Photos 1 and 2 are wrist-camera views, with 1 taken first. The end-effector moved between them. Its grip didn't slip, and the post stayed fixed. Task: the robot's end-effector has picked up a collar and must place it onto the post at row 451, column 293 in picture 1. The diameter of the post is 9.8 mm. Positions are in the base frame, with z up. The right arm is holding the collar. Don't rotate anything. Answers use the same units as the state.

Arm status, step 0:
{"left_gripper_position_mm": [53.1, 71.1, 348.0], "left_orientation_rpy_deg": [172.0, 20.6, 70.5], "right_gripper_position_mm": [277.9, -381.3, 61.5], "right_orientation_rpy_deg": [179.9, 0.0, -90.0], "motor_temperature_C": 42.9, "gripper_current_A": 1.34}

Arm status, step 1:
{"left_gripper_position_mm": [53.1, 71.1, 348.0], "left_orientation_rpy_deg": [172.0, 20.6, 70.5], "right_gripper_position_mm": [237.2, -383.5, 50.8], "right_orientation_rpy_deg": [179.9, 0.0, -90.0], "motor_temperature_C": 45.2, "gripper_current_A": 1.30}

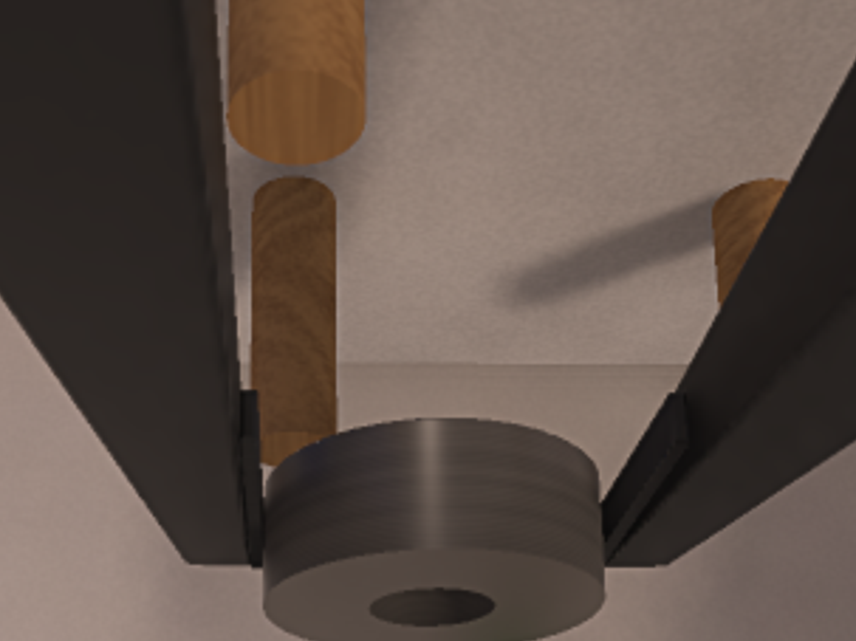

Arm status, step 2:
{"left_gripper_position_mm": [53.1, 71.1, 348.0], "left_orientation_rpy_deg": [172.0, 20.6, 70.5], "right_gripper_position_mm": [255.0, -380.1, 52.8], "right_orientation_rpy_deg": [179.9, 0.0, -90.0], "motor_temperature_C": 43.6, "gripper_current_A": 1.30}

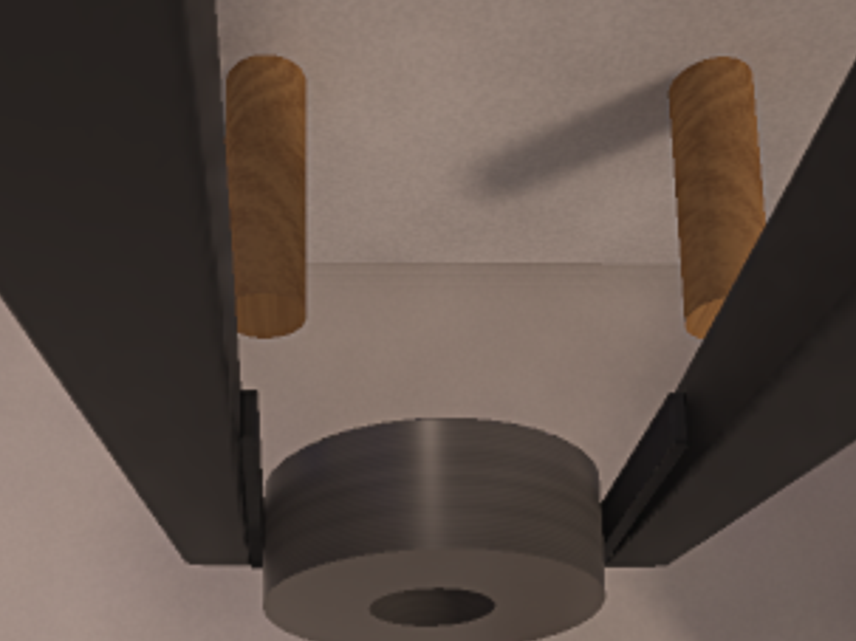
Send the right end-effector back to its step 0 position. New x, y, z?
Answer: [277.9, -381.3, 61.5]
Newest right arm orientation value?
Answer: [179.9, 0.0, -90.0]
